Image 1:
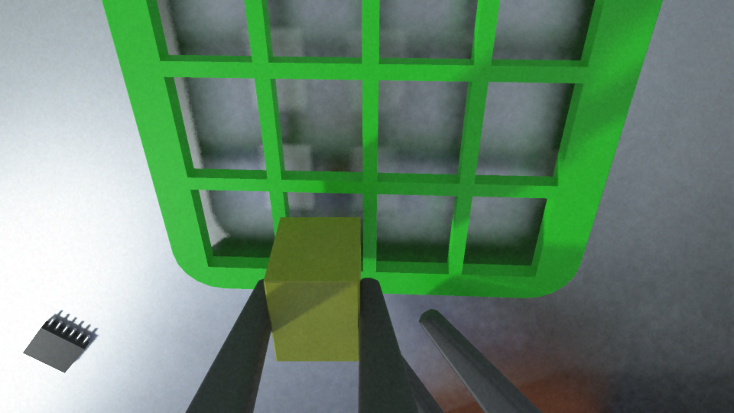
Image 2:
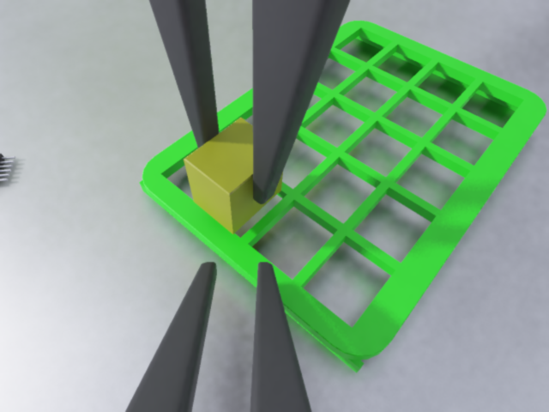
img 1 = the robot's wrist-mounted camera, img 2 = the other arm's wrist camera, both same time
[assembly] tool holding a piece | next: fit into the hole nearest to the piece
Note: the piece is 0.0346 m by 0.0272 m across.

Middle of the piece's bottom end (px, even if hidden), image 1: [323, 255]
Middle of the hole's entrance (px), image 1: [325, 233]
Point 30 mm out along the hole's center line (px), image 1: [313, 289]
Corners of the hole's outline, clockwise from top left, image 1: [282, 191], [362, 193], [363, 271], [291, 269]
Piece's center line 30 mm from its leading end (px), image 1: [315, 317]
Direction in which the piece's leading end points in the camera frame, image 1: [0.00, -0.55, 0.84]
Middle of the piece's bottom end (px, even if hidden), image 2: [238, 196]
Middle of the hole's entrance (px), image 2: [244, 200]
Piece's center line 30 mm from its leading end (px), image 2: [235, 157]
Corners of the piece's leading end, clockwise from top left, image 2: [195, 202], [242, 163], [279, 191], [233, 233]
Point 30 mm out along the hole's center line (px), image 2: [241, 162]
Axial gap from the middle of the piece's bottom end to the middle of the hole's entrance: 8 mm
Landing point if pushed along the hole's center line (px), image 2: [239, 205]
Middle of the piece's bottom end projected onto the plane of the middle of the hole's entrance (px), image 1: [325, 242]
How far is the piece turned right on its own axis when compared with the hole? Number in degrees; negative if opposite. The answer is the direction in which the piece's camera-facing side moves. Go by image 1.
0
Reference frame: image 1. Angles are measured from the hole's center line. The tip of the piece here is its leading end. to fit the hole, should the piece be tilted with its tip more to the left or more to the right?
right
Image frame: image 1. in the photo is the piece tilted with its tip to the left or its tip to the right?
left
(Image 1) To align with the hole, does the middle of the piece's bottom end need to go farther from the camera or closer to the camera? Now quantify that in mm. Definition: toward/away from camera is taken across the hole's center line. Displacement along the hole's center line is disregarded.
Closer, 4 mm
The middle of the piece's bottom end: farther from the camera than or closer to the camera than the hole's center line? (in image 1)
Farther
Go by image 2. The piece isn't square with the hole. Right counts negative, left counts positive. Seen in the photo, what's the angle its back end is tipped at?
-2°
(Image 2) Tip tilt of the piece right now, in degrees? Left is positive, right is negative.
+2°
